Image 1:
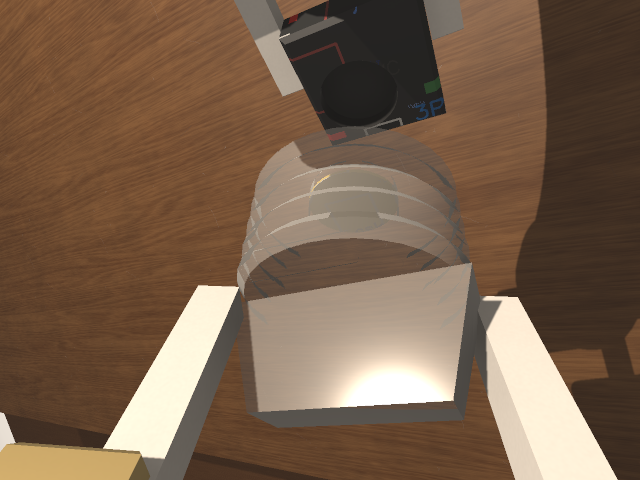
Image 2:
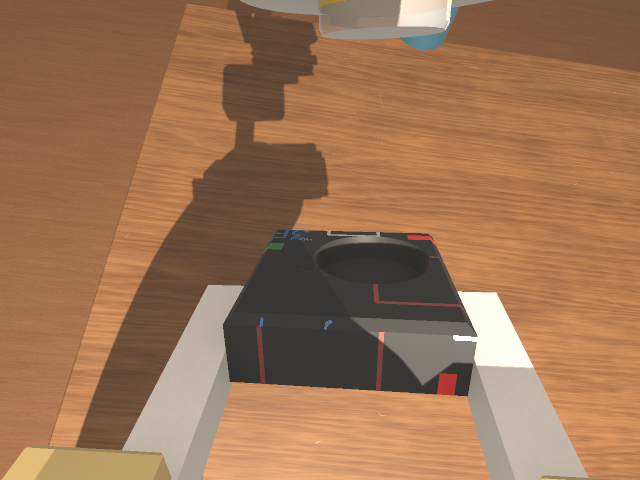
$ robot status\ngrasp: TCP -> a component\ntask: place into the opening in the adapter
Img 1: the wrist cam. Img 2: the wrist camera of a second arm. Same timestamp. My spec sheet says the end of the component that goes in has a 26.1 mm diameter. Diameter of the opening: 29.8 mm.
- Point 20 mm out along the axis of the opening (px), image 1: (357, 130)
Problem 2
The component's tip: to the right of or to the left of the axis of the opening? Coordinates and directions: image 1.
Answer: Left
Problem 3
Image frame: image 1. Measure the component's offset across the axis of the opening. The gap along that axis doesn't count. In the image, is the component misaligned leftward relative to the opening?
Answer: Yes
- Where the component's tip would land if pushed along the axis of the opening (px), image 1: (356, 92)
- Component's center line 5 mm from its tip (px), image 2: (383, 5)
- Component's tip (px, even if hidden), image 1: (353, 191)
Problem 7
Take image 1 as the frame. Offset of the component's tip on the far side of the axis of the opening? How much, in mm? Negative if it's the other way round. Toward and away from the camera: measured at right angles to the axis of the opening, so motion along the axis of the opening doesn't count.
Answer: -2.2
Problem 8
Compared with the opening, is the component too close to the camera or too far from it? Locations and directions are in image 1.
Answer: Too close
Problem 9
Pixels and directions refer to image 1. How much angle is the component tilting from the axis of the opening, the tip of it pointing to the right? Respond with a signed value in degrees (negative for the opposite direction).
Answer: -1
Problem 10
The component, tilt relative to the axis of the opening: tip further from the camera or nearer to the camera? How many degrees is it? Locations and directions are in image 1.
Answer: Further, 1°
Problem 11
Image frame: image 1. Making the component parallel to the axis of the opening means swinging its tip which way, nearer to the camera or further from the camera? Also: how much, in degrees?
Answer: Nearer, 1°
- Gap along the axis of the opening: 51.3 mm
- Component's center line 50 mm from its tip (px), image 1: (352, 349)
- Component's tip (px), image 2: (382, 33)
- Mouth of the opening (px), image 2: (371, 256)
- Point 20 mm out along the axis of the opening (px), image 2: (375, 180)
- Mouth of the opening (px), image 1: (358, 97)
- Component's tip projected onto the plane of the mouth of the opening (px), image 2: (372, 260)
